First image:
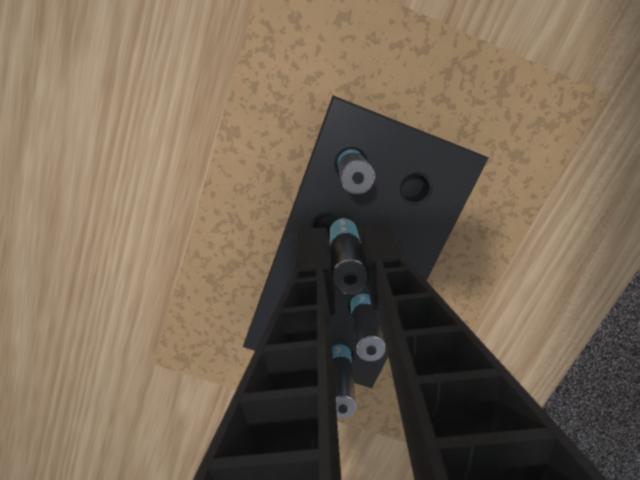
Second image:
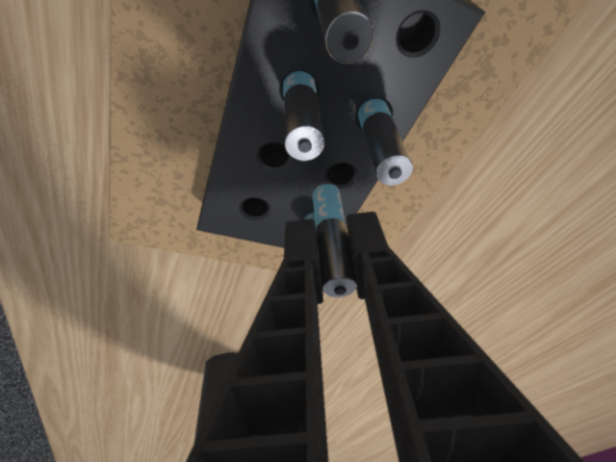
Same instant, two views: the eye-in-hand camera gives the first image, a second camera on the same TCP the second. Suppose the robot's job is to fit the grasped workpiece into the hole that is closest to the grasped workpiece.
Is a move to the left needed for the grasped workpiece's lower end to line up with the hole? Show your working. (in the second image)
Tip at x=326, y=194, hole at x=340, y=176
Gap along the axis ≈ 9.2 mm
Pushed straight in, it lands at x=324, y=179
Its miss has a component of 17.1 px to the left
Scale that way ≈ 2.5 px/mm
Offset = 17.1 / 2.5 = 6.8 mm
Final answer: no
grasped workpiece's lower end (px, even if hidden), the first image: x=343, y=231
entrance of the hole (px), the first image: x=326, y=228
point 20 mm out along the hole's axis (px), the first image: x=326, y=243
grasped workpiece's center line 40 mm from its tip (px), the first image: x=349, y=272
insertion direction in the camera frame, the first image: [0.01, -0.31, 0.95]
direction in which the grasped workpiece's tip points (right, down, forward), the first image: [0.01, -0.31, 0.95]
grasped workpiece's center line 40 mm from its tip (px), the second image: x=338, y=277
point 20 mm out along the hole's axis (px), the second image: x=347, y=209
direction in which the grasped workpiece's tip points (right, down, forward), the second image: [-0.06, -0.72, 0.70]
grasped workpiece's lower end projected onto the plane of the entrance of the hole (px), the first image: x=342, y=224

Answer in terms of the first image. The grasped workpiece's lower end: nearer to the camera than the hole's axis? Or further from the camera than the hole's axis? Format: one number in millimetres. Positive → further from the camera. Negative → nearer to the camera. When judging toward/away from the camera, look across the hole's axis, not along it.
-0.9

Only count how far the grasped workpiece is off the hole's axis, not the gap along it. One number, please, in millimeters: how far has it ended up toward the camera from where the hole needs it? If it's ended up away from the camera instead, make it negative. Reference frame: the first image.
+0.9 mm
